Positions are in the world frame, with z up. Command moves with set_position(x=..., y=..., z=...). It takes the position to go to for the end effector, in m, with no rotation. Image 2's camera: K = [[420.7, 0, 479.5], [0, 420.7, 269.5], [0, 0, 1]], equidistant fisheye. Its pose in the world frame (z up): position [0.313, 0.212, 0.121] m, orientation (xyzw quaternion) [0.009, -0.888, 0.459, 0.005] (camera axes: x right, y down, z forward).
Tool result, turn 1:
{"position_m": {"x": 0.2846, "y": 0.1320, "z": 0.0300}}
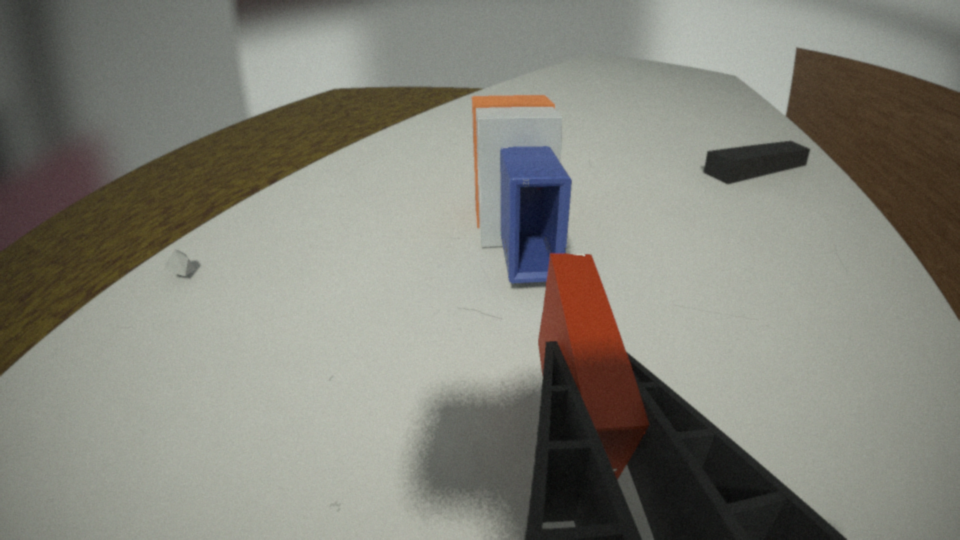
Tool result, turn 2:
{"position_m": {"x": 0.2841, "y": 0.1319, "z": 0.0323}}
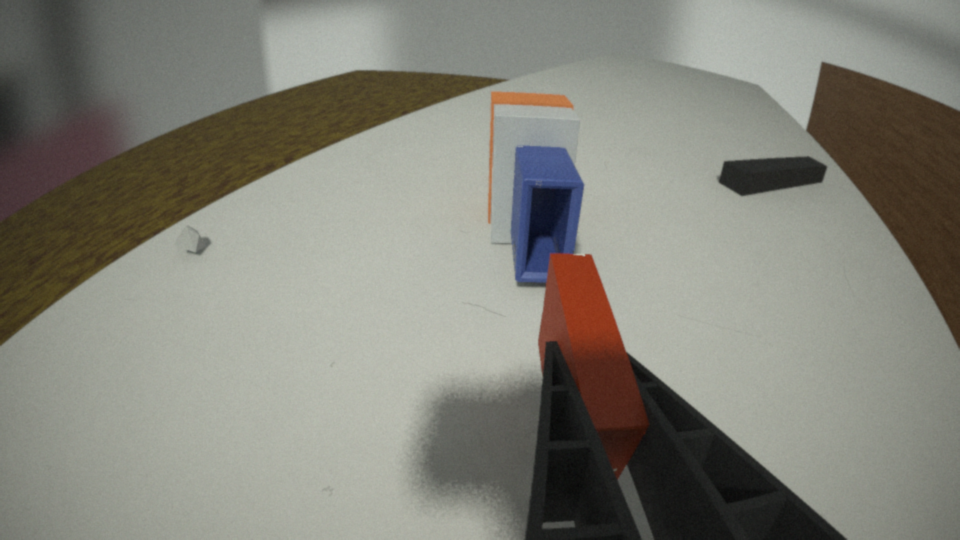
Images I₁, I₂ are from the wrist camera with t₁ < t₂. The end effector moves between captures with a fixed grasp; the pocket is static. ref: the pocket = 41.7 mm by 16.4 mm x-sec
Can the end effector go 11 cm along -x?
set_position(x=0.1741, y=0.1319, z=0.0323)
